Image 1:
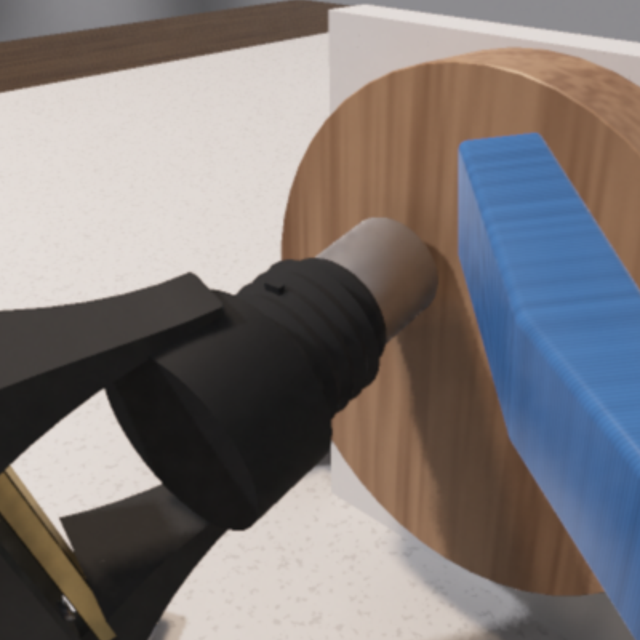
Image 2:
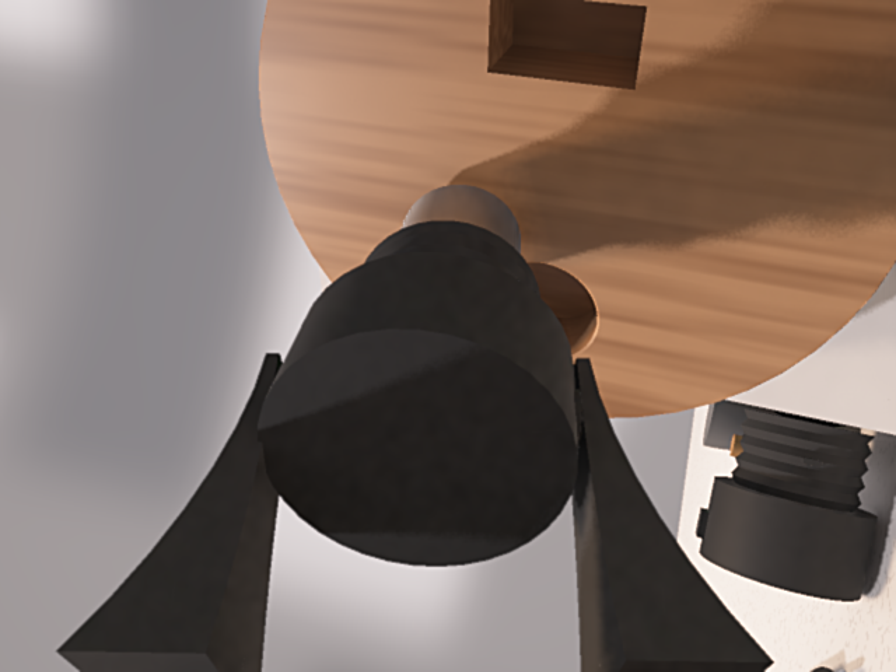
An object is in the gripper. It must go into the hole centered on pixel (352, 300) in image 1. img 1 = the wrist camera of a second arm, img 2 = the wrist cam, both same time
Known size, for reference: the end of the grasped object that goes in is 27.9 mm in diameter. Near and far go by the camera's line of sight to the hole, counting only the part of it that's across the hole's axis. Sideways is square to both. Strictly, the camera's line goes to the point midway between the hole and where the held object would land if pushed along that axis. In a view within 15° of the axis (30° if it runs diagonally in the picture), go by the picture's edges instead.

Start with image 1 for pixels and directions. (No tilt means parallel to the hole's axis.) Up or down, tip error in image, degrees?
Up 13°
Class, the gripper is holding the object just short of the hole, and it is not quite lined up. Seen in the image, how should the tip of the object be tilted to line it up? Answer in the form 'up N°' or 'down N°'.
down 13°
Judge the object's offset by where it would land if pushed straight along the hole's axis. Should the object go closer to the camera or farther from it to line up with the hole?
Farther
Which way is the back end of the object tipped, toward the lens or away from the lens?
Away from the lens
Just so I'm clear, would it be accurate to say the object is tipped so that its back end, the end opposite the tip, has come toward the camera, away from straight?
No
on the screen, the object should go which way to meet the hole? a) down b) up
a
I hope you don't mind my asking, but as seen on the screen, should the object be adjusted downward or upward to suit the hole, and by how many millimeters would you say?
Downward, 4.7 mm
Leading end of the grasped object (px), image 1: (396,263)
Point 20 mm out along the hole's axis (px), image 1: (301,322)
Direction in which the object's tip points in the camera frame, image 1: [0.63, -0.57, 0.53]
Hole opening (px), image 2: (539,313)
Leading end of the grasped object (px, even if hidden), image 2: (461,238)
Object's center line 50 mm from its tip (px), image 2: (436,357)
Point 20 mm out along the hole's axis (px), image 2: (518,362)
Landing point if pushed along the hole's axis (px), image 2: (467,229)
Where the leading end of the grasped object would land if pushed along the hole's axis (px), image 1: (407,258)
